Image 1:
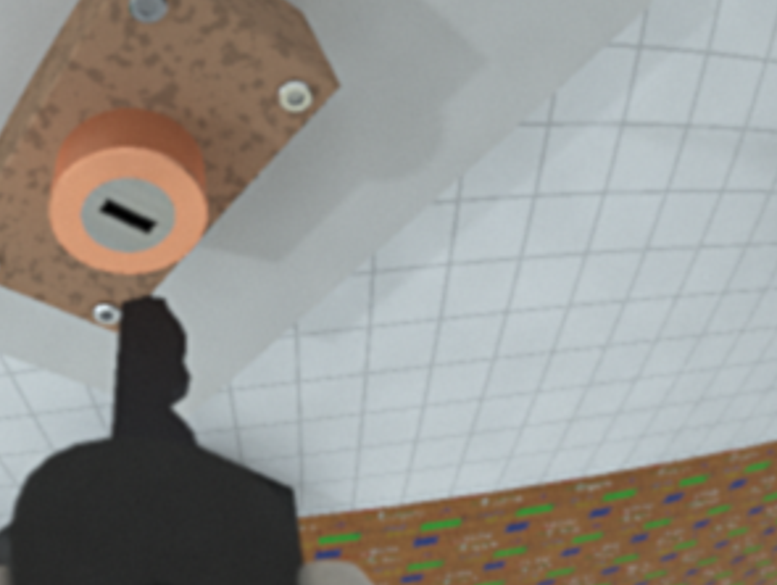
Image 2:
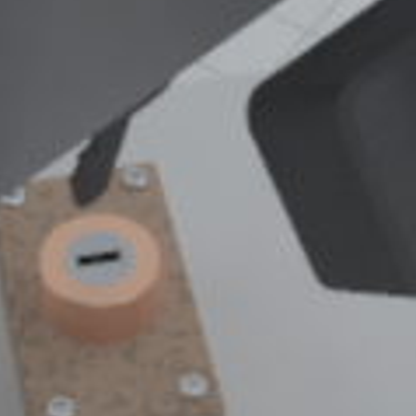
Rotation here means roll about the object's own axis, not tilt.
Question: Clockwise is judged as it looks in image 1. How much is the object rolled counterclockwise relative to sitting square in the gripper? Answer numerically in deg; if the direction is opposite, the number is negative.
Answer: -10

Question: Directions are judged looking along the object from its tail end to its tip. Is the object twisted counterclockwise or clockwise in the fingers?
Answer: Clockwise
